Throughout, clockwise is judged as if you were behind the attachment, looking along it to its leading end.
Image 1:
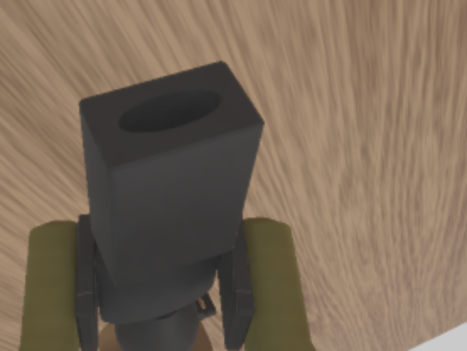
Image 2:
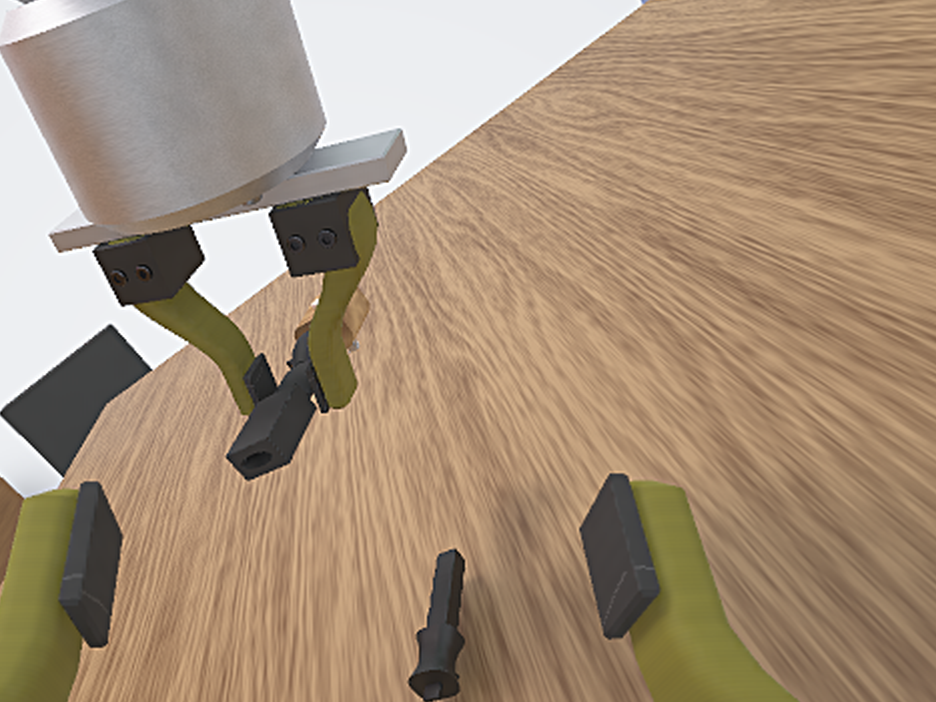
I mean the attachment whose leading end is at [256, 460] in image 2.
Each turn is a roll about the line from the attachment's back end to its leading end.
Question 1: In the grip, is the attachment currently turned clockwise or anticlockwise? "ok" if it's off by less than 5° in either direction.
Clockwise
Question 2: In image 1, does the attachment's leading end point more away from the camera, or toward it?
Toward
